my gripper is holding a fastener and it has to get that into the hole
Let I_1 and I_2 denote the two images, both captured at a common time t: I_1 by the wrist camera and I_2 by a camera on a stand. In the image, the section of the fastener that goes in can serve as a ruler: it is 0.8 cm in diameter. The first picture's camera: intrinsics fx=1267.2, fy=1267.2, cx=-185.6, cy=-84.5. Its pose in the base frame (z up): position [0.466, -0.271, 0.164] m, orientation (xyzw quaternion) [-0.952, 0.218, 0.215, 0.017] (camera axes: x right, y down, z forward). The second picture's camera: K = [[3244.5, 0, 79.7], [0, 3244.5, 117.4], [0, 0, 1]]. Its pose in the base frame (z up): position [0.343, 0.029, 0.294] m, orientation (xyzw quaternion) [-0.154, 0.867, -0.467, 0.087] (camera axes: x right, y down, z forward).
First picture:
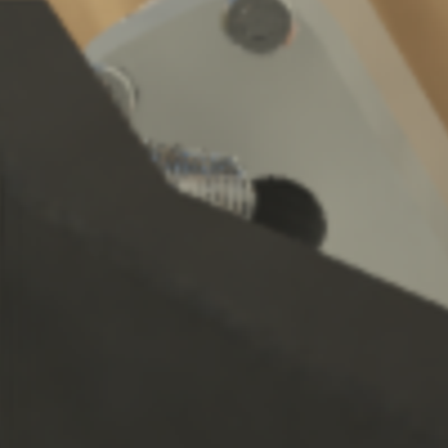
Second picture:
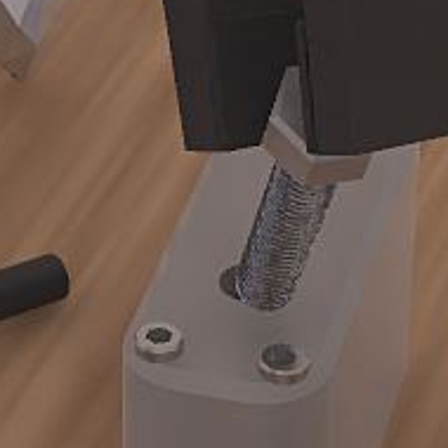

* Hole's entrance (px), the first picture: (276, 222)
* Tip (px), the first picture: (216, 197)
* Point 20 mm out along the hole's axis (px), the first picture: (253, 295)
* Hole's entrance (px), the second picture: (251, 282)
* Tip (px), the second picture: (264, 284)
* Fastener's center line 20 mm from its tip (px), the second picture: (288, 219)
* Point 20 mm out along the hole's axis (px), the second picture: (254, 155)
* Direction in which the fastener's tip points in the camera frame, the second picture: [-0.10, 0.45, 0.89]
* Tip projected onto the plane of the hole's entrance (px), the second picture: (263, 306)
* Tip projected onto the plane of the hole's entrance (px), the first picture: (221, 187)
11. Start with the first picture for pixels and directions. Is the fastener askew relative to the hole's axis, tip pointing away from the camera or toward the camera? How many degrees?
7 degrees away
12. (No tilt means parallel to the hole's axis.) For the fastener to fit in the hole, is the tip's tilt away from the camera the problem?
Yes
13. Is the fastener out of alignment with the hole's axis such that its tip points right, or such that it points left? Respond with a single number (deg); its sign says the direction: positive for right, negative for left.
30
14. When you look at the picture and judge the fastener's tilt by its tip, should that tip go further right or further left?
The tip should go further left.
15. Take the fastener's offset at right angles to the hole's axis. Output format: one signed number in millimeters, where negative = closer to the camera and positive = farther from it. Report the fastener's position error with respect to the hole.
-0.9
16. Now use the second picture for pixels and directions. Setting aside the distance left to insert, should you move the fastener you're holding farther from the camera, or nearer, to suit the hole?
Farther
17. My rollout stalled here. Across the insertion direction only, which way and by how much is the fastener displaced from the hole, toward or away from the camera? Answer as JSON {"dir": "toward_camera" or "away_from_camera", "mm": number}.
{"dir": "toward_camera", "mm": 5.2}
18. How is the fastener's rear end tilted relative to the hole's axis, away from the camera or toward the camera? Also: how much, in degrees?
29 degrees toward
